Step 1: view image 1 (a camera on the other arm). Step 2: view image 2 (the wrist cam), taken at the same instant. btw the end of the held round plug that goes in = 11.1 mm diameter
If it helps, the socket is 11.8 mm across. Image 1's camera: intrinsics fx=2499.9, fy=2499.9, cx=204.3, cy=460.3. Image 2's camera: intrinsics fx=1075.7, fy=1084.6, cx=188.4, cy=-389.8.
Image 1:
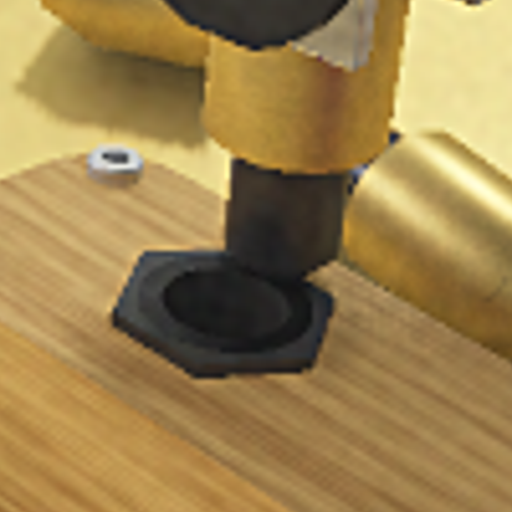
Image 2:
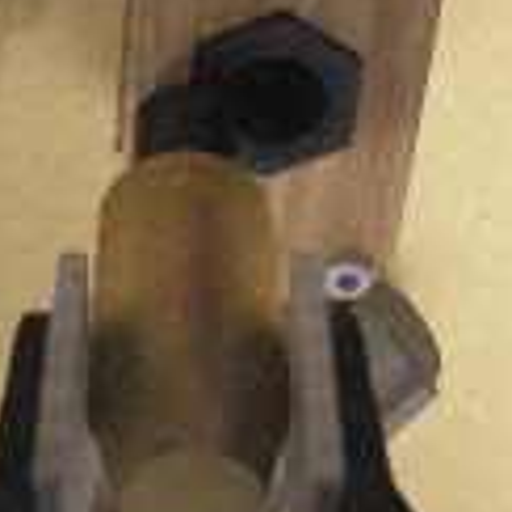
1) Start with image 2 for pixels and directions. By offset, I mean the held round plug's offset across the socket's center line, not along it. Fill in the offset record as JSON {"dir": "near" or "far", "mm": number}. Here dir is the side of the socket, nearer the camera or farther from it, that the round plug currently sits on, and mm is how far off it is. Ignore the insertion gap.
{"dir": "far", "mm": 0.8}
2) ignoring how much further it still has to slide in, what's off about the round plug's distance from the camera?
it's too far
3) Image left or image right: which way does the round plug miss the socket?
Image left
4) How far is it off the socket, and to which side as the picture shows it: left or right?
10.2 mm to the left
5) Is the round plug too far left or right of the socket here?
left
